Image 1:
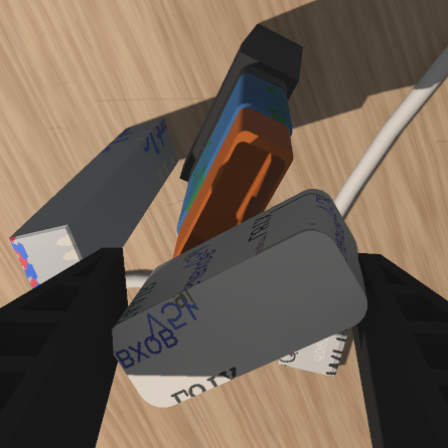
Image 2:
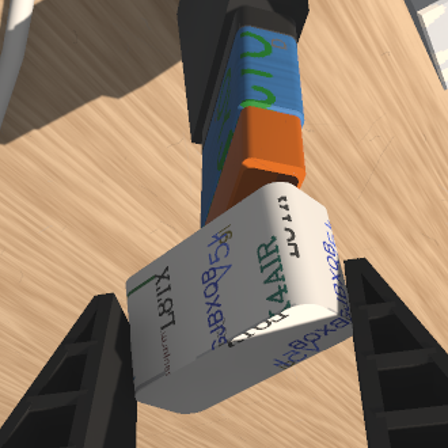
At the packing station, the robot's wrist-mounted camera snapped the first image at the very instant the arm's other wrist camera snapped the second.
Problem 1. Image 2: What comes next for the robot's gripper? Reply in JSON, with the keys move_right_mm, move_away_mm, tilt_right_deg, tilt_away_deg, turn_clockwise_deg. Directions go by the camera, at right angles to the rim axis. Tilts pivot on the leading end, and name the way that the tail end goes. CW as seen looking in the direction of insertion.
{"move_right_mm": 5.3, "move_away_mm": 4.9, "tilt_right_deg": -8, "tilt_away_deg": -9, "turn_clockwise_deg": -33}
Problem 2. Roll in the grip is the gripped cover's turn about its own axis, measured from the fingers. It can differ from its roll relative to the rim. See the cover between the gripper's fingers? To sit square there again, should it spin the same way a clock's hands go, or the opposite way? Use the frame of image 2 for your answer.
It should spin the same way as a clock's hands, by 31°.
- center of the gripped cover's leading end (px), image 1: (249, 264)
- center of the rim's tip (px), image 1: (229, 214)
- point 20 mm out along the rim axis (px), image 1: (224, 269)
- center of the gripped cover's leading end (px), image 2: (222, 250)
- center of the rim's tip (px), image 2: (249, 232)
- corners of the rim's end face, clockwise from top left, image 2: (244, 156), (308, 169), (254, 294), (200, 285)
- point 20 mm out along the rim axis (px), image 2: (252, 311)
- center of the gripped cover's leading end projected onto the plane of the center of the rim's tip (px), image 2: (222, 214)
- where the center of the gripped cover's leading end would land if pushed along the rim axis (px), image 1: (250, 239)
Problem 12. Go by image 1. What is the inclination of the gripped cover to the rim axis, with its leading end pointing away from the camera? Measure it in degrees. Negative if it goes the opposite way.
10
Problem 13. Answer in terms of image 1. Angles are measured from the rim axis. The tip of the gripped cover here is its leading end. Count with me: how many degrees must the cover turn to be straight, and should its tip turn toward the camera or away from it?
10 degrees, toward the camera.
